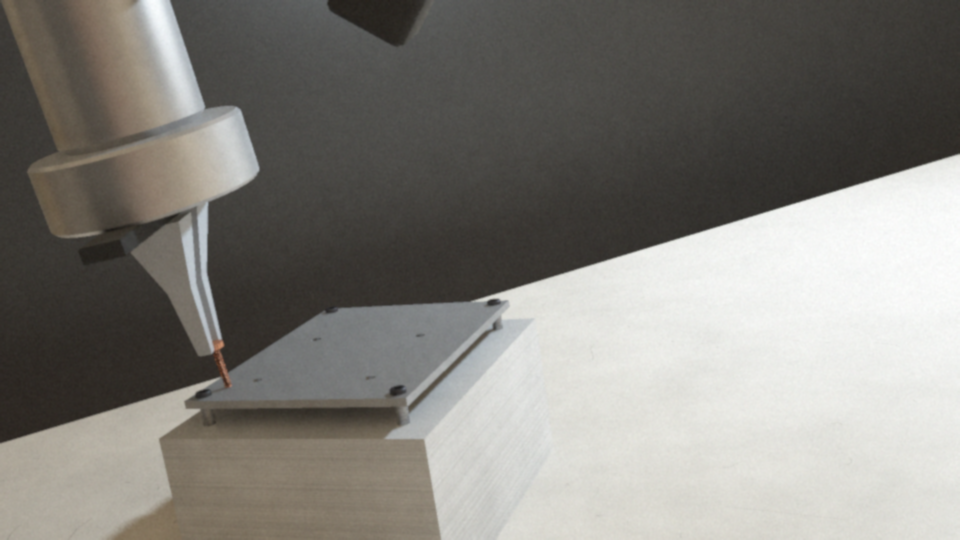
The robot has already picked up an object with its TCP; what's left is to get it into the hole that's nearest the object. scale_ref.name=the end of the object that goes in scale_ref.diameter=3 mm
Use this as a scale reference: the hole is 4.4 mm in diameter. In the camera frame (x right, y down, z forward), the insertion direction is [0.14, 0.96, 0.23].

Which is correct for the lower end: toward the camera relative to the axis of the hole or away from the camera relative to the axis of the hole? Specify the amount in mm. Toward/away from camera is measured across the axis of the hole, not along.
toward, 0.9 mm
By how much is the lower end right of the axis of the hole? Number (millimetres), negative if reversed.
-11.3
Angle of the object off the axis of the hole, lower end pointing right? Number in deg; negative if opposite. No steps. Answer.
6.8
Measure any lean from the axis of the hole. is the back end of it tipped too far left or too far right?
left
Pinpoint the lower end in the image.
(228, 386)
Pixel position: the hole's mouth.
(256, 380)
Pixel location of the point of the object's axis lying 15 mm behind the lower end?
(216, 352)
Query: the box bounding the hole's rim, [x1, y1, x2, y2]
[251, 378, 262, 382]
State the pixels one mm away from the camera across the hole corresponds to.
0.7
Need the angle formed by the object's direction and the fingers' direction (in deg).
0.0°
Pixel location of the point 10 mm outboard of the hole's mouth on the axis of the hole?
(251, 357)
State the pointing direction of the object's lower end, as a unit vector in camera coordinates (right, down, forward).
[0.25, 0.92, 0.29]
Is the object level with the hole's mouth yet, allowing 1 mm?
yes
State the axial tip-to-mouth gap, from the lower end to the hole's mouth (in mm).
0.3 mm
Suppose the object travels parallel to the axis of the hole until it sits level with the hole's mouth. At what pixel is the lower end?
(228, 387)
